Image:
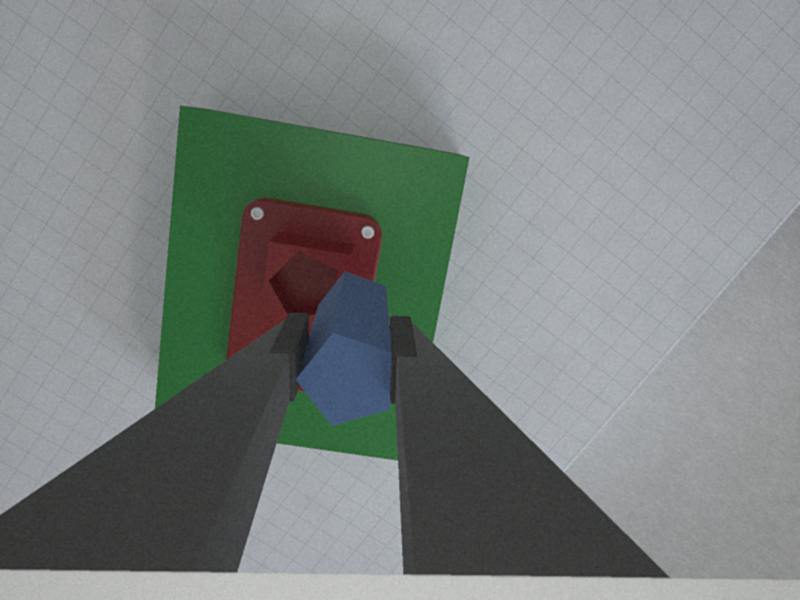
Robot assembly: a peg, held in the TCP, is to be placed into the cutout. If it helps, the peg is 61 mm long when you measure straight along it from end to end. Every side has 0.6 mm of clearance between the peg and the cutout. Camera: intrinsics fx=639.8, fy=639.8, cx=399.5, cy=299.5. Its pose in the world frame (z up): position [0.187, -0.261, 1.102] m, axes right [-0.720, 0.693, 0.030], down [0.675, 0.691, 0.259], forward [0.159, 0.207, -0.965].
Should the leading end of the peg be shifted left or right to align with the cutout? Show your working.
Tip at [355, 306], cutout at [305, 286]
Gap along the axis ≈ 13.5 mm
Pushed straight in, it lands at [357, 295]
Its miss has a component of 51.6 px right
Scale that way ≈ 3.04 px/mm
Offset = 51.6 / 3.04 = 17.0 mm
So: Left

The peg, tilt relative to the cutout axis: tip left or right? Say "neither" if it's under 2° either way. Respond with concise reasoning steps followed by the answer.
Tip at [355, 306]
50 mm back along its center line: [350, 363]
If it were straight, that would be at [347, 363]
The difference has a component of 2.4 px right
At about 4.26 px/mm, that's 2.4 / 4.26 = 0.6 mm
Its rear end leans asin(0.6 / 50) = 1° that way, so its tip points left
So: neither

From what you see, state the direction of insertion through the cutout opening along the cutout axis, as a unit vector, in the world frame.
[0.00, 0.00, -1.00]

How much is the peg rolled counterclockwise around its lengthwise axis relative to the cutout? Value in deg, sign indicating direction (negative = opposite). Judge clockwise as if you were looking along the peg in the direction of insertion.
8

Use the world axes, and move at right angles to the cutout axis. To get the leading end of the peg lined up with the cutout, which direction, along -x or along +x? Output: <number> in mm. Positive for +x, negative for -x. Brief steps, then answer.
Move right ≈ -17.0 mm, along [-0.72, 0.69, 0.00]
Move toward the bottom of the picture ≈ -3.0 mm, along [0.69, 0.72, 0.00]
x: -17.0 × -0.72 + -3.0 × 0.69 = 10.2 mm
So: 10.2

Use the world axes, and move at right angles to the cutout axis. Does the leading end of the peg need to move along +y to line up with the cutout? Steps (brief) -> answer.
Move right ≈ -17.0 mm, along [-0.72, 0.69, 0.00]
Move toward the bottom of the picture ≈ -3.0 mm, along [0.69, 0.72, 0.00]
y: -17.0 × 0.69 + -3.0 × 0.72 = -13.9 mm
So: No

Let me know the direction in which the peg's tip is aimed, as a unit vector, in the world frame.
[0.01, -0.01, -1.00]

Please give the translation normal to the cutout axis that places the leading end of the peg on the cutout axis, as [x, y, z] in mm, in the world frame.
[10.2, -13.9, 0.0]

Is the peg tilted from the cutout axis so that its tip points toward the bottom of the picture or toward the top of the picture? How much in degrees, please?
0°

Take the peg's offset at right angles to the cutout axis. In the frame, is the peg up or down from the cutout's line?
It's down from the line in the frame.

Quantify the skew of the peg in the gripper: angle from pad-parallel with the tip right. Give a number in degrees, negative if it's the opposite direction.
-1

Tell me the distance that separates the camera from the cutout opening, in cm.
21.3 cm

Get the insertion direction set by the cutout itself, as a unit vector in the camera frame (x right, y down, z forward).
[-0.03, -0.26, 0.97]

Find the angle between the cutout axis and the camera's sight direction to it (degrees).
15°

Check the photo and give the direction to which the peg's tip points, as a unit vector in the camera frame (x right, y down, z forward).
[-0.04, -0.26, 0.96]

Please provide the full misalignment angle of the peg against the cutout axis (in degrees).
1°
